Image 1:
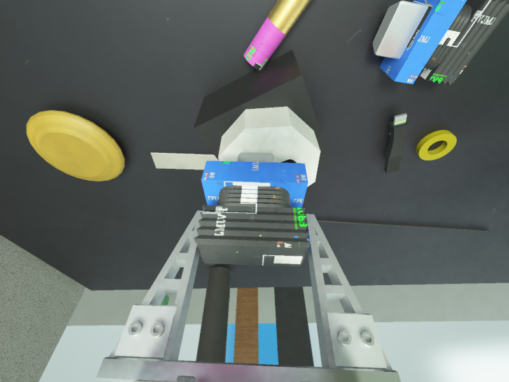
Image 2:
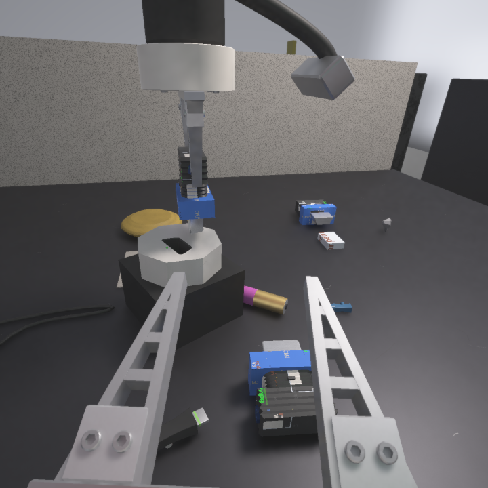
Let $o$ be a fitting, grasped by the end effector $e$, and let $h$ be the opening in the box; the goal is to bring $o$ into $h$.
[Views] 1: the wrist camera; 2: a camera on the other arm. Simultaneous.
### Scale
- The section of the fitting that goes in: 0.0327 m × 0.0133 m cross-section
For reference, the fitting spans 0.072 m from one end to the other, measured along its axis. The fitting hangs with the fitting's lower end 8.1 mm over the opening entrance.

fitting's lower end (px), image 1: (256, 159)
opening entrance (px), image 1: (279, 171)
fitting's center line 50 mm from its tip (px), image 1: (253, 218)
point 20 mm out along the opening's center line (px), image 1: (281, 190)
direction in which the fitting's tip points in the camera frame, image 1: [0.04, -0.74, 0.67]
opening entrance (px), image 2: (177, 244)
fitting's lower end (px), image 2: (195, 227)
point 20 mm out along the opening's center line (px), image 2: (176, 224)
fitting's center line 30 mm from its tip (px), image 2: (193, 197)
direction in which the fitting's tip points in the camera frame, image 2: [-0.01, 0.90, 0.44]
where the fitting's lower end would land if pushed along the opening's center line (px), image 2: (195, 234)
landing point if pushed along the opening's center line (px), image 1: (256, 152)

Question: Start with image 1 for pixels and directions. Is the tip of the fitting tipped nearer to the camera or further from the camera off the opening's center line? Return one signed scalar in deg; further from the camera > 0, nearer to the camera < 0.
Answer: -0.8

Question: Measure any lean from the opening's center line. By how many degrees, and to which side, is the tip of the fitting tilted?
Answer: 2.1° to the right

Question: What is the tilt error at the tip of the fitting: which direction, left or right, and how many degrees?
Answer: Right, 2.1°

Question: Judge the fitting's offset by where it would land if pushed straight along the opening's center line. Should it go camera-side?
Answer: No.

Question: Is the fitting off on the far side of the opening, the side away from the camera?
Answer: No

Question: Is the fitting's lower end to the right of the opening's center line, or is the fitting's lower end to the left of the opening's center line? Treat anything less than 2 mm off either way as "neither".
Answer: left

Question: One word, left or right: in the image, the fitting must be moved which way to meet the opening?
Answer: right

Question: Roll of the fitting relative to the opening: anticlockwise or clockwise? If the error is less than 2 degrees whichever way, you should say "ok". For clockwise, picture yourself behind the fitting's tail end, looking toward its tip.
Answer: clockwise

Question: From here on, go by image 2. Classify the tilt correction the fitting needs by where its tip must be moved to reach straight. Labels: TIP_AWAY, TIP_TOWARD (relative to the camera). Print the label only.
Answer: TIP_AWAY

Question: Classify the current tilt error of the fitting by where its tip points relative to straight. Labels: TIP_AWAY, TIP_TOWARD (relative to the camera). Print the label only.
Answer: TIP_TOWARD

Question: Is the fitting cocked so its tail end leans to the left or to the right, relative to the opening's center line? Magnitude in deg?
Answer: left, 1.1 degrees

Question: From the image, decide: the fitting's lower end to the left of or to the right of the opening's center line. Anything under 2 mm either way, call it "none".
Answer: right

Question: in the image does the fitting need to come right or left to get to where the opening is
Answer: left
